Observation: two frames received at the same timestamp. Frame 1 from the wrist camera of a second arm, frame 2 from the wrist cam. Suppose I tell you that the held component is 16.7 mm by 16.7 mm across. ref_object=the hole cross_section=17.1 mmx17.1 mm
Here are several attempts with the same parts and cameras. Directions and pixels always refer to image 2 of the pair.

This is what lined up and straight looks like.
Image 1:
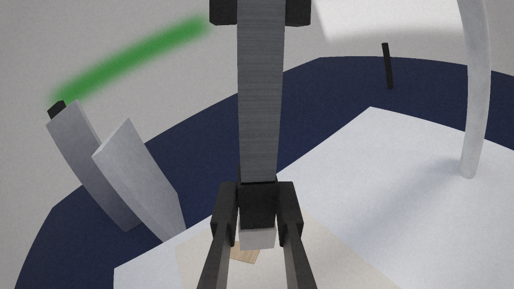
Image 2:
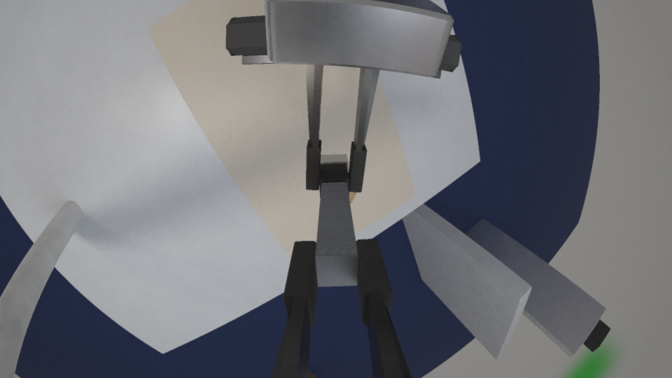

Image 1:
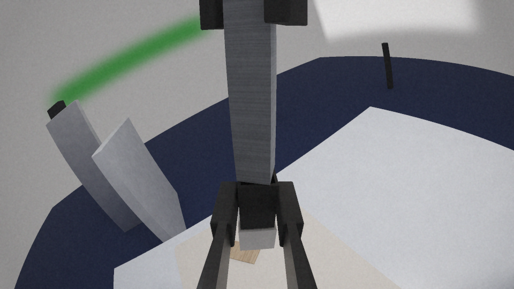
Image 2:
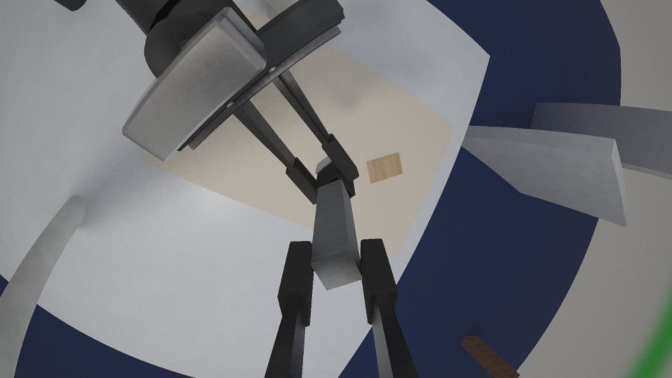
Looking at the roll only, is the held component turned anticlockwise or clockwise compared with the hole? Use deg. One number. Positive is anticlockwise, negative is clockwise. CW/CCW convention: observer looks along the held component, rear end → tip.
-17.4
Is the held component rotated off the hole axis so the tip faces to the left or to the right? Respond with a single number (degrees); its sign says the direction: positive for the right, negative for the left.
-1.6
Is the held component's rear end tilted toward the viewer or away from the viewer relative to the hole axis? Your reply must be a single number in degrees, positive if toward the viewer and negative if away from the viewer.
1.5
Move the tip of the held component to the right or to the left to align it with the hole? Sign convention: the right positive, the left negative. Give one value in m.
0.0000
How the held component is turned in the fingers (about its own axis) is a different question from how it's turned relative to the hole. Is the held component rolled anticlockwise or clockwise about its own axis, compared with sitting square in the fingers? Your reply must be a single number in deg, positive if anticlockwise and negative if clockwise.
20.9
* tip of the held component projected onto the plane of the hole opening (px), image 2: (334, 193)
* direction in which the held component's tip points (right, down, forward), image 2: [-0.02, -0.38, 0.92]
